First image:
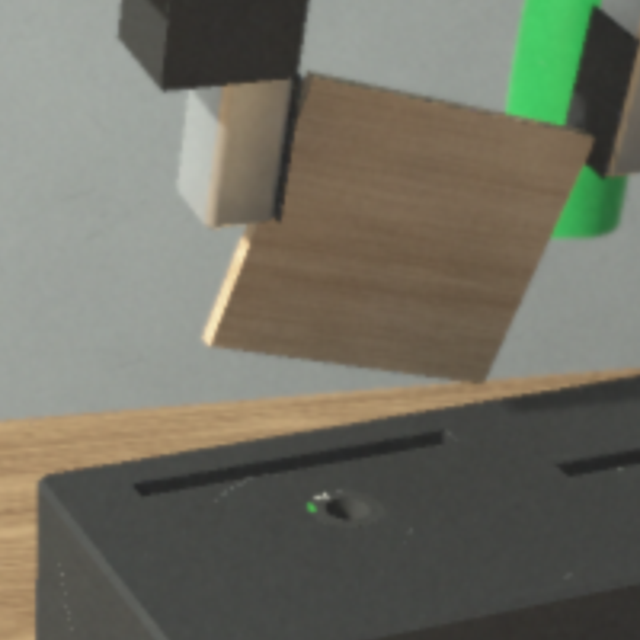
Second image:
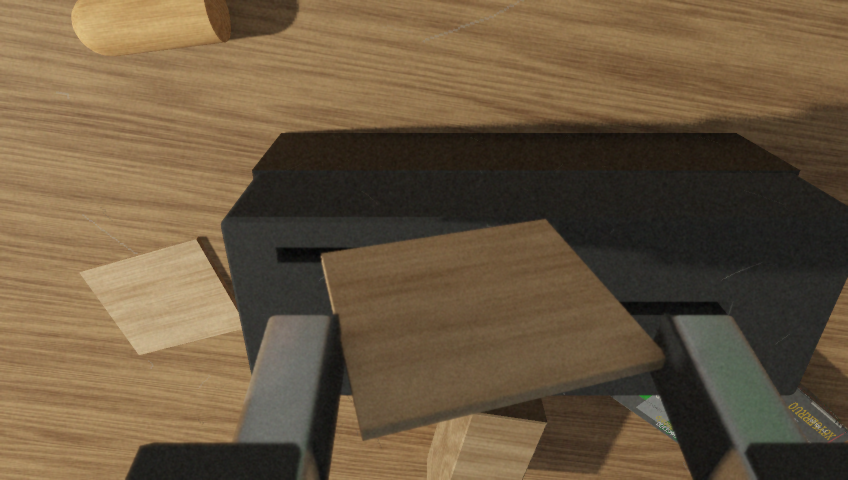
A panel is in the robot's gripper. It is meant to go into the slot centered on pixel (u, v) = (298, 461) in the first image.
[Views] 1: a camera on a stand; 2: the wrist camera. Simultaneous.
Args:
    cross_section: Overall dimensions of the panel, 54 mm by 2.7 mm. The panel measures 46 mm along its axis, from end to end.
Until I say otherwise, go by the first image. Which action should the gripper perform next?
Tilt the panel's back end 18° left and 2° closer to the camera, pivoting on its leading end. Shift the panel 6.9 mm left and 15.6 mm closer to the camera. Then guide it straight in.
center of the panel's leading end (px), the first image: (347,362)
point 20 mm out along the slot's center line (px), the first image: (305,347)
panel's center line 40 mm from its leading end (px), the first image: (440,142)
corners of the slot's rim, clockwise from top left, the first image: (131,483), (444,429), (457,440), (142,495)
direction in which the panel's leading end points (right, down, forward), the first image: [-0.32, 0.86, 0.40]
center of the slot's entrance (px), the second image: (385,255)
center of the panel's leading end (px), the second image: (438,239)
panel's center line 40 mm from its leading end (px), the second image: (509,367)
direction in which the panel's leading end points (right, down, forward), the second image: [-0.28, -0.55, 0.78]
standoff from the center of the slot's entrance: 10.7 mm
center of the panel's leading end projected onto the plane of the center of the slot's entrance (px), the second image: (437,219)
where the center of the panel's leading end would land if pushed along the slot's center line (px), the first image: (343,421)
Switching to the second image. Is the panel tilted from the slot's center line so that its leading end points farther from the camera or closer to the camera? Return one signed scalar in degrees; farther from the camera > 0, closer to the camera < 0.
-6
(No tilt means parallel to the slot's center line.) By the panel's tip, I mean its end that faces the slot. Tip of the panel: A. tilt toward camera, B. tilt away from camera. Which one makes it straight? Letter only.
B
